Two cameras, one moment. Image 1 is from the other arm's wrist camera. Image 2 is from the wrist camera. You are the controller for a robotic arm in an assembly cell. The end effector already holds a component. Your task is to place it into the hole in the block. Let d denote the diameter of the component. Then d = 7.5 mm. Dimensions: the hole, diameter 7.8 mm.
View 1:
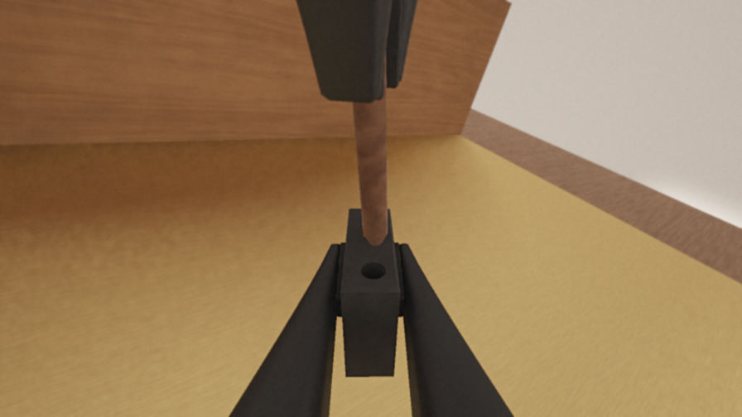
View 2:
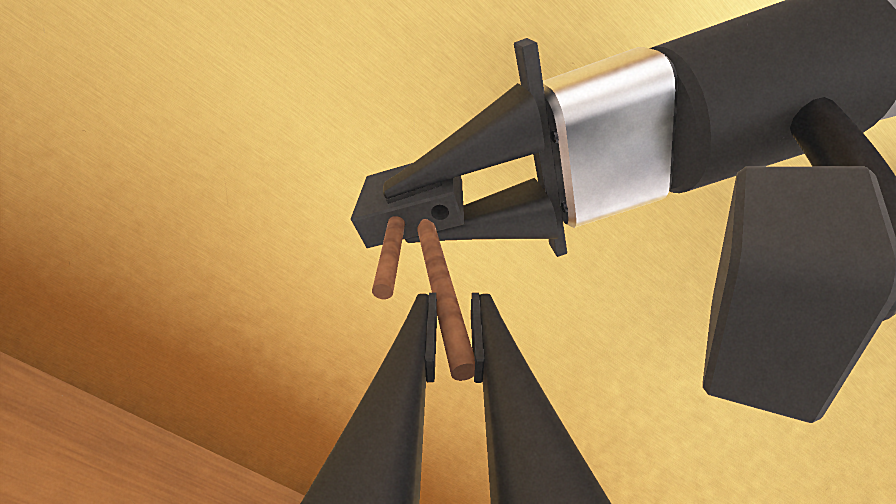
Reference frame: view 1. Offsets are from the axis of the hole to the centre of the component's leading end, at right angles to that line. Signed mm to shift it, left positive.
0.6 mm
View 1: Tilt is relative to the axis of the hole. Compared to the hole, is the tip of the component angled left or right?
Right.
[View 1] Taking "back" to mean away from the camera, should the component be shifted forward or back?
forward
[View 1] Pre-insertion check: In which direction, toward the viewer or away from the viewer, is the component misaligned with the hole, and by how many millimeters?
Away from the viewer, 6.3 mm
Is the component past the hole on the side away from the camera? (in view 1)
Yes
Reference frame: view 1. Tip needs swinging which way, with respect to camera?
Toward the camera.
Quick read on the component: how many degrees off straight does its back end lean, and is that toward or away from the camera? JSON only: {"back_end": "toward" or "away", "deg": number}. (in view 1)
{"back_end": "toward", "deg": 11.2}
